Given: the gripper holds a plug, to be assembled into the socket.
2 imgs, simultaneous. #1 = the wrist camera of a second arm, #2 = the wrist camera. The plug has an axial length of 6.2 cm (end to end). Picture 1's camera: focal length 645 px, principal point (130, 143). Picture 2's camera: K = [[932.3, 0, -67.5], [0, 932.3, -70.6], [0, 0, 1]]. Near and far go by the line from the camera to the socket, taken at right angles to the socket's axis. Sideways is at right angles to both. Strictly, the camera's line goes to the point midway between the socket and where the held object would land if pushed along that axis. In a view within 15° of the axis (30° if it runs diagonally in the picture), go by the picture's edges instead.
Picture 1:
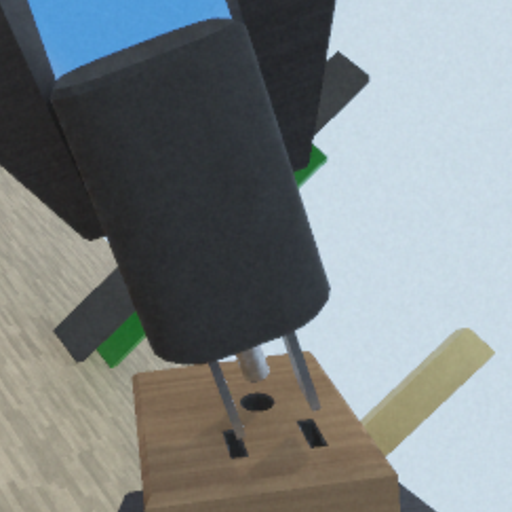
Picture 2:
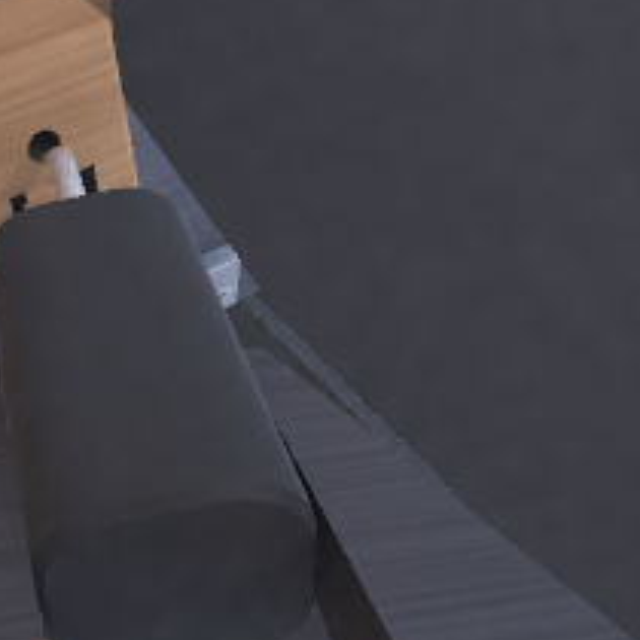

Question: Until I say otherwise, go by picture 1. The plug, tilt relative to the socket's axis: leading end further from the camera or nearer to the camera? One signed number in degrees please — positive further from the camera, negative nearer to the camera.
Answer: +7
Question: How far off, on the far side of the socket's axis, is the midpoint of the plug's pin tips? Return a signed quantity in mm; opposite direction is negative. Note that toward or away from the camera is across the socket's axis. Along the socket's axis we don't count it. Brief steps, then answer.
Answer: Picture 1: leading end at (266, 395), socket at (265, 420)
Picture 2: leading end at (63, 184), socket at (50, 175)
Let g be the gap along the axis, d the offset away from picture 1's camera, and s the offset to the right in picture 1
s ≈ 0.5 mm
In picture 1 it looks 4.0 mm out along the axis: 0.85 g + 0.53 d = 4.0
In picture 2 it looks 2.4 mm out along the axis: 0.65 g - 0.65 d + 0.4 s = 2.4
Solving: g = 4.2 mm, d = 0.8 mm
Final answer: +0.8
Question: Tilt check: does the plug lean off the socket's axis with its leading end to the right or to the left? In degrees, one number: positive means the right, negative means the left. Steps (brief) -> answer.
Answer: Leading end at (266, 395)
50 mm back along its center line: (168, 125)
If it were straight, that would be at (240, 103)
The difference has a component of 71.6 px to the left
At about 6.41 px/mm, that's 71.6 / 6.41 = 11.2 mm
Its tail end leans asin(11.2 / 50) = 13° that way, so its leading end points to the right
Final answer: +13
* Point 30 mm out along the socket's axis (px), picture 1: (250, 251)
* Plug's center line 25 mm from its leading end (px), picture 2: (98, 306)
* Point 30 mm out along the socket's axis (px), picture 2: (138, 291)
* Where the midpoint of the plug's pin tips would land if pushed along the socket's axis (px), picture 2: (53, 170)
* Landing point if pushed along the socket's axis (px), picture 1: (268, 417)
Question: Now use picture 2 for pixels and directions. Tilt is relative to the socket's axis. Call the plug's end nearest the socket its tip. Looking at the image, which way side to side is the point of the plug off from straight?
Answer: Right
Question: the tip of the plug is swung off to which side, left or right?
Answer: right
